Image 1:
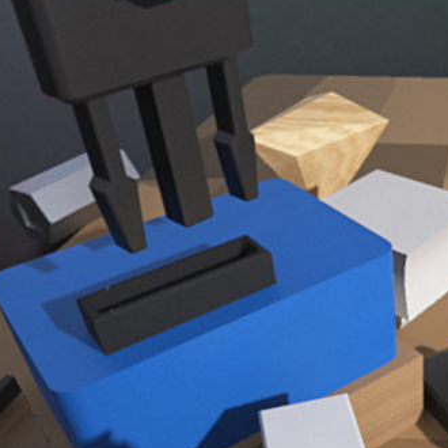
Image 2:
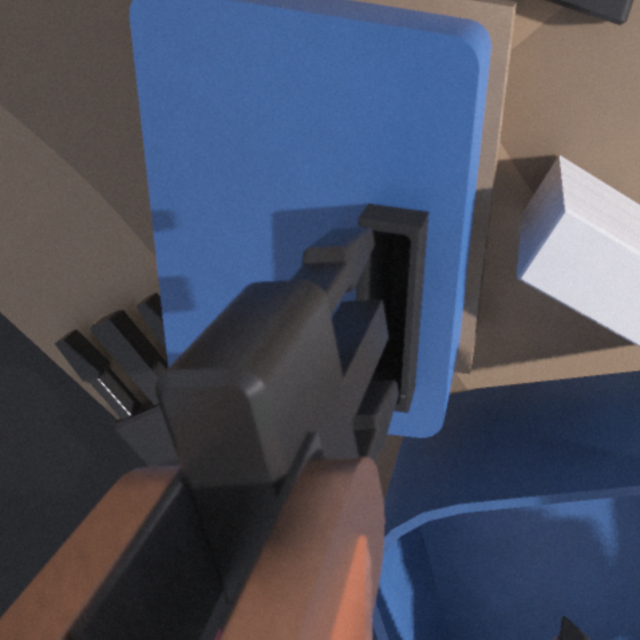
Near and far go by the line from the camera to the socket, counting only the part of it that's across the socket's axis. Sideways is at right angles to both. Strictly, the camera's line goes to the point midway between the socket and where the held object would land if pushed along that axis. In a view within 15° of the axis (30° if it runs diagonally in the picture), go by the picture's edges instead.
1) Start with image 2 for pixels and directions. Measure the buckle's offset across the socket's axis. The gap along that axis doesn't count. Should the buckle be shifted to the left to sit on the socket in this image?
No
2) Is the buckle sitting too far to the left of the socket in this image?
Yes
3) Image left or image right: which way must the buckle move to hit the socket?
Image right
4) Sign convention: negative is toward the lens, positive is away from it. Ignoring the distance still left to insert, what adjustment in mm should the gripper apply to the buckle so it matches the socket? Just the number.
4.8
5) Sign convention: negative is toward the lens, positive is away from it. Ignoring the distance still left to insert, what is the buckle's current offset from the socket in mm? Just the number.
-4.8
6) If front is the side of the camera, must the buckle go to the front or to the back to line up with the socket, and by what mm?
To the back, 4.8 mm.
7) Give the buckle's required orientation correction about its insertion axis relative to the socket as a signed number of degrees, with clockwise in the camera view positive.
11°
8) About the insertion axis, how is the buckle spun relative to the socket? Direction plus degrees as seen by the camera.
CCW 11°
